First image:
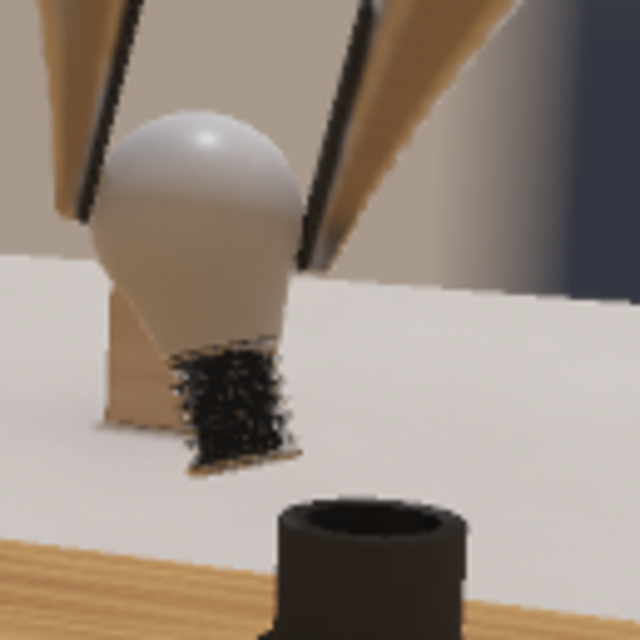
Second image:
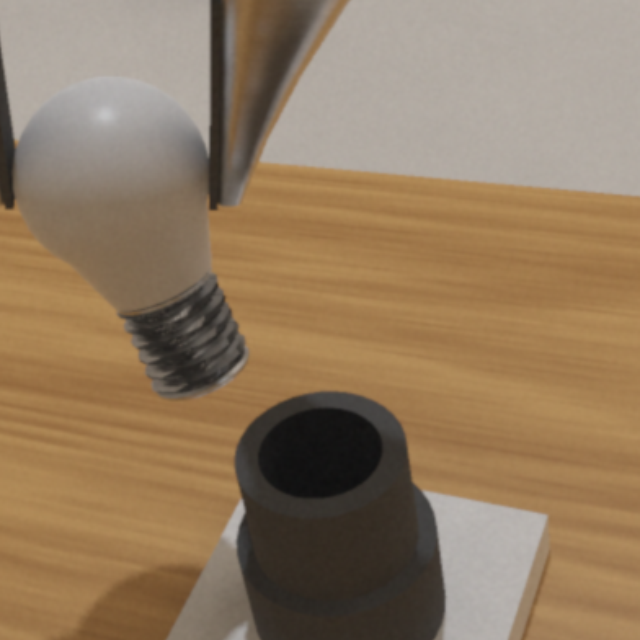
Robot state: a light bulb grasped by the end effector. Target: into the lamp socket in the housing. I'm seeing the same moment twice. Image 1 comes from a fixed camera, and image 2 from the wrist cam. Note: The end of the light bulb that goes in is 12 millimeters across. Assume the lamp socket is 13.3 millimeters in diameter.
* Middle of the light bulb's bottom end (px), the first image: (245, 467)
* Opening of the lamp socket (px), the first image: (373, 520)
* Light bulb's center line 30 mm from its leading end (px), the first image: (187, 171)
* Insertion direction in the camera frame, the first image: [-0.08, 0.98, 0.19]
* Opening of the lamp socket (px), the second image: (319, 451)
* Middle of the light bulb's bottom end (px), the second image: (203, 374)
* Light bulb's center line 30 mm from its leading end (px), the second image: (93, 136)
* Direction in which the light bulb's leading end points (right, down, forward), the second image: [0.39, 0.87, 0.31]
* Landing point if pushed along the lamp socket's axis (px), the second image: (207, 387)
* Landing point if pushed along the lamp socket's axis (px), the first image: (244, 487)
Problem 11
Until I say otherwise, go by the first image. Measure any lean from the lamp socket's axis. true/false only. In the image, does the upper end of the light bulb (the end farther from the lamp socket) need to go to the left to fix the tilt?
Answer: false
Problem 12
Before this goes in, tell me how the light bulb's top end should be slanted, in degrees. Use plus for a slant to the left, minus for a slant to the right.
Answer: -14°
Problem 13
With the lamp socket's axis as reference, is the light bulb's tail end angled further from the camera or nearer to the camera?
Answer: Further
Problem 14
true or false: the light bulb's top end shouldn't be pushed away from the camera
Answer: true
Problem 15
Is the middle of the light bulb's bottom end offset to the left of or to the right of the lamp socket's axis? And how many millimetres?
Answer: Left, 13 mm
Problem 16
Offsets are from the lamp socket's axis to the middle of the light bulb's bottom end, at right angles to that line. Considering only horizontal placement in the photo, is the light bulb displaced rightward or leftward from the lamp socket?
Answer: It's displaced leftward.
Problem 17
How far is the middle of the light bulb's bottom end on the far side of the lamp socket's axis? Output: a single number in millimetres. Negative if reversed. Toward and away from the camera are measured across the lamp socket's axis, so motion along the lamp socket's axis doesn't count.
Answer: 12
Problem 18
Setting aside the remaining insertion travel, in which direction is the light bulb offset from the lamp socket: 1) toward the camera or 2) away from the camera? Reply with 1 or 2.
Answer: 2
